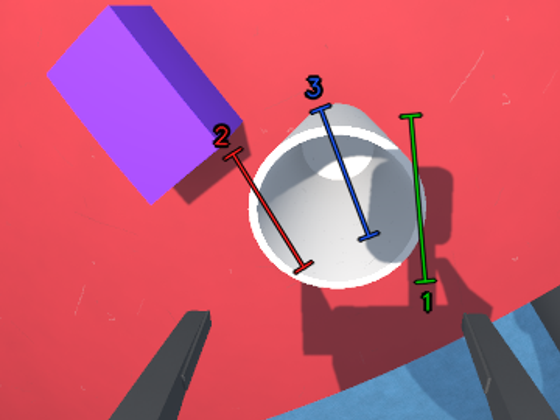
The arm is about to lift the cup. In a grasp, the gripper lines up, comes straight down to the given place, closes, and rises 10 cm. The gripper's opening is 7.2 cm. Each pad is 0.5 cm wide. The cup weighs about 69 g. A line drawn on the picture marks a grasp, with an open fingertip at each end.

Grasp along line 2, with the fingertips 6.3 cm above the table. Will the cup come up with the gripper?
No.
